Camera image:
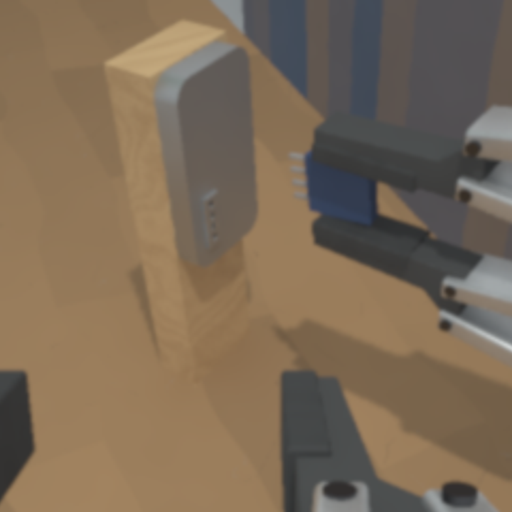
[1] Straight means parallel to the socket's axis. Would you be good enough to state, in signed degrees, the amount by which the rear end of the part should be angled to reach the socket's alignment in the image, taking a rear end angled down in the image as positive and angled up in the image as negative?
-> +5°

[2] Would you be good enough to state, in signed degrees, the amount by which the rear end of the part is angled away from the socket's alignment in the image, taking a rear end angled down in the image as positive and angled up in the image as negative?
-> -5°

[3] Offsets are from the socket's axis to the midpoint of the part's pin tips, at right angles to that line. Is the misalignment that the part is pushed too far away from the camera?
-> No

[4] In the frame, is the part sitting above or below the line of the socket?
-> Above

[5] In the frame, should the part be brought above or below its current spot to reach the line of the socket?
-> Below
